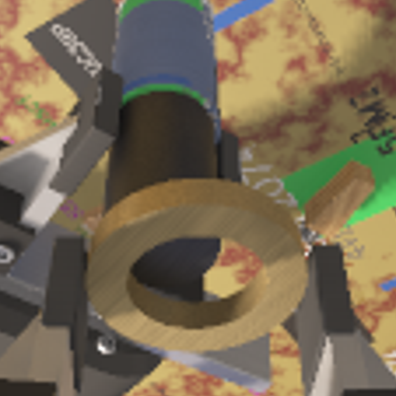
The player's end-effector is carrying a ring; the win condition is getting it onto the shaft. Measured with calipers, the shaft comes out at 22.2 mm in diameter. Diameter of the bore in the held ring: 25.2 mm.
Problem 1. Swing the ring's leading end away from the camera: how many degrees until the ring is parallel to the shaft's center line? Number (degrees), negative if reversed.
-1
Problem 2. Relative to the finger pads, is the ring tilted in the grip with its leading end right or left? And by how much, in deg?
Left, 1°
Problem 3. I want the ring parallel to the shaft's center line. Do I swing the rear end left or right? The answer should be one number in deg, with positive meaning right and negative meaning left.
-1
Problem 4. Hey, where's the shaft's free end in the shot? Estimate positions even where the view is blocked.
[159, 248]
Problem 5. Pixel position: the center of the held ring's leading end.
[196, 258]
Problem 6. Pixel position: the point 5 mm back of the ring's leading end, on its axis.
[196, 278]
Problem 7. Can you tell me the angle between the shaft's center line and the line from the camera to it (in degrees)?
47°
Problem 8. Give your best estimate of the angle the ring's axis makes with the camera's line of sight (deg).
47°
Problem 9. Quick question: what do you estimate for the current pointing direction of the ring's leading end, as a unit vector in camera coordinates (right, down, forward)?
[0.05, -0.61, 0.79]
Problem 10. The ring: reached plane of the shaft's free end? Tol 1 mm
Yes
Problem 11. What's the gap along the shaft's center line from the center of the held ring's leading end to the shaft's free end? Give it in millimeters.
1 mm
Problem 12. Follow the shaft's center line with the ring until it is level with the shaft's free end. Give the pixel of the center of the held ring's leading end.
[195, 256]
